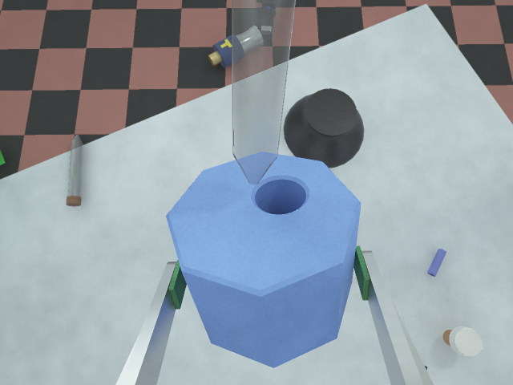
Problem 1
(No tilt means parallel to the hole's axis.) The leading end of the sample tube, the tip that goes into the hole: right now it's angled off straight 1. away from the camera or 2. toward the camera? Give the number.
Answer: 1
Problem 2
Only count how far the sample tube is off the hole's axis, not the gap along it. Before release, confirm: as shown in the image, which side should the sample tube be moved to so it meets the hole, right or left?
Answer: Right
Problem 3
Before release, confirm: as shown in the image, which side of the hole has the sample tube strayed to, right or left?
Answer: Left
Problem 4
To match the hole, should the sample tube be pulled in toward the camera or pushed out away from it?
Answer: Pulled in
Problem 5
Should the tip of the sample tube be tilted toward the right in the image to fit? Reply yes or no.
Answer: yes
